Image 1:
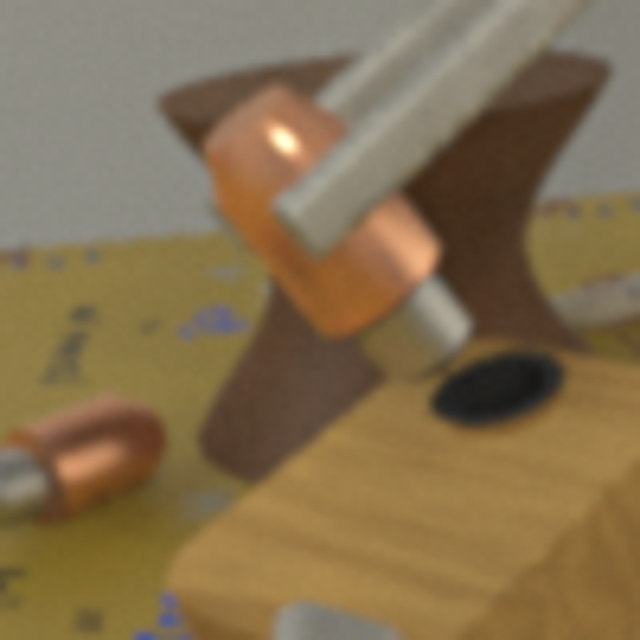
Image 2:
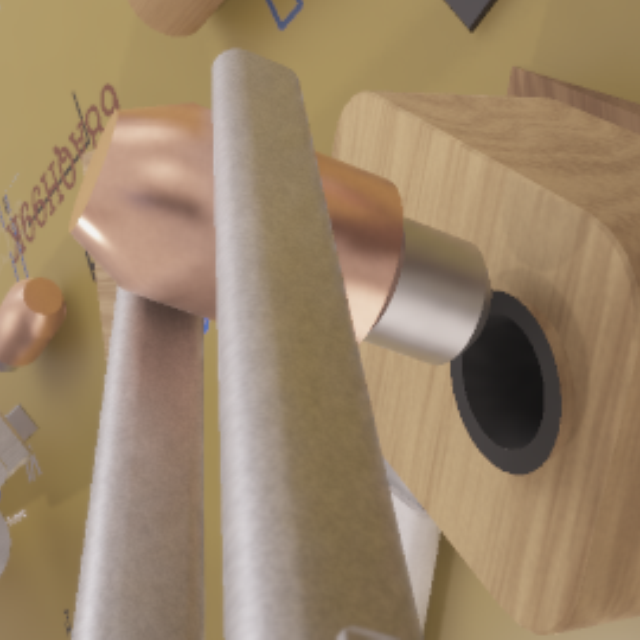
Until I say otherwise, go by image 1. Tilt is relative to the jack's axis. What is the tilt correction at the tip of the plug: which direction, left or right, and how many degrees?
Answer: Left, 20.5°
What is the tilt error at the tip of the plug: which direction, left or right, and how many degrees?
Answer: Right, 20.5°
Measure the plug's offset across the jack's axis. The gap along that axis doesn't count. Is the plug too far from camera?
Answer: Yes
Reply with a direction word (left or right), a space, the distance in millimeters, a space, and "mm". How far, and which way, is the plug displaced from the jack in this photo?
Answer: left 7.0 mm
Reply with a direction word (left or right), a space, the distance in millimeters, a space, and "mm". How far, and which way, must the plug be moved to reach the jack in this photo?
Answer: right 7.0 mm
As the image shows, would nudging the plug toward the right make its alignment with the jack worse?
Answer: No
